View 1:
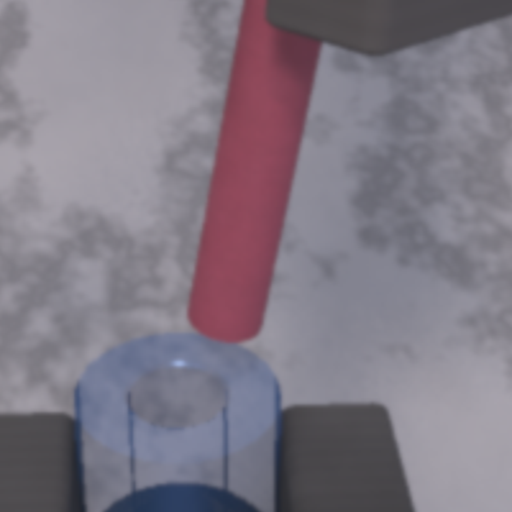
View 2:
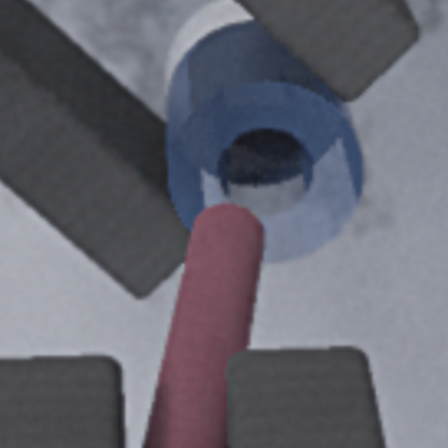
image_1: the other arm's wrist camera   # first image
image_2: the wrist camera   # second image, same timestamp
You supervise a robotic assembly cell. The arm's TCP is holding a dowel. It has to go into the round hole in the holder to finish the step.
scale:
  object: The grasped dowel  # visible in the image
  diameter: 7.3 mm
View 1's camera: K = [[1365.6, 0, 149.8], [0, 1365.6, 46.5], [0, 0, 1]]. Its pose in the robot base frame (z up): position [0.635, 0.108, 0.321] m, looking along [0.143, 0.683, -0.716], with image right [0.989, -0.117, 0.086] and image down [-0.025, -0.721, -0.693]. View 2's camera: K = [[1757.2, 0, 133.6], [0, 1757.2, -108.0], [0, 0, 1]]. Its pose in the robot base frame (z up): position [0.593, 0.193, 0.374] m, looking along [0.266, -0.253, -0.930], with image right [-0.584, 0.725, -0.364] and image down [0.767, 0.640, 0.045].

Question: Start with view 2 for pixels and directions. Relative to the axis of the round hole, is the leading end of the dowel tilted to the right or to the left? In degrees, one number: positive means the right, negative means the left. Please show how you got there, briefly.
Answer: Leading end at (228, 235)
30 mm back along its center line: (192, 422)
If it were straight, that would be at (243, 395)
The difference has a component of 54.5 px to the left
At about 12.13 px/mm, that's 54.5 / 12.13 = 4.5 mm
Its back end leans asin(4.5 / 30) = 9° that way, so its leading end points to the right
Answer: 9

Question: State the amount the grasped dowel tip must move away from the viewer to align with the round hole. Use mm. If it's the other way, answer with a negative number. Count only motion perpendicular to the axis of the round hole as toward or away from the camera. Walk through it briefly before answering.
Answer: View 2: leading end at (228, 235), round hole at (266, 174)
View 1: leading end at (224, 318), round hole at (177, 393)
Let g be the gap along the axis, d the offset away from view 2's camera, and s the offset to the right in view 2
s ≈ -4.5 mm
In view 2 it looks 5.4 mm out along the axis: 0.4 g + 0.92 d + 0.03 s = 5.4
In view 1 it looks 6.8 mm out along the axis: 0.79 g + 0.48 d + 0.38 s = 6.8
Solving: g = 9.7 mm, d = 1.8 mm
Answer: -1.8

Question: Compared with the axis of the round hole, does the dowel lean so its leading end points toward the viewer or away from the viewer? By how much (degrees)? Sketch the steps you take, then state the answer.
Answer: Leading end at (228, 235)
30 mm back along its center line: (192, 422)
If it were straight, that would be at (243, 395)
The difference has a component of 25.0 px away from the viewer
At about 10.89 px/mm, that's 25.0 / 10.89 = 2.3 mm
Its back end leans asin(2.3 / 30) = 4° that way, so its leading end points toward the viewer
Answer: 4° toward

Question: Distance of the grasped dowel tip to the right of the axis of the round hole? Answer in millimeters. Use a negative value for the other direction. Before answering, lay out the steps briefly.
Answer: Leading end at (228, 235), round hole at (266, 174)
Gap along the axis ≈ 9.6 mm
Pushed straight in, it lands at (225, 195)
Its miss has a component of 43.1 px to the left
Scale that way ≈ 9.65 px/mm
Offset = 43.1 / 9.65 = 4.5 mm
Answer: -4.5
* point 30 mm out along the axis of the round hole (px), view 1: (170, 120)
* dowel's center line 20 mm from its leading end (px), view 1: (260, 135)
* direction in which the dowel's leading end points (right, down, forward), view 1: [-0.14, 0.90, 0.42]
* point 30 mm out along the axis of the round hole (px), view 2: (287, 312)
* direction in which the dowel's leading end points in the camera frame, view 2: [0.15, -0.33, 0.93]
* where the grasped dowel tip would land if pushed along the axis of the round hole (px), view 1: (225, 400)
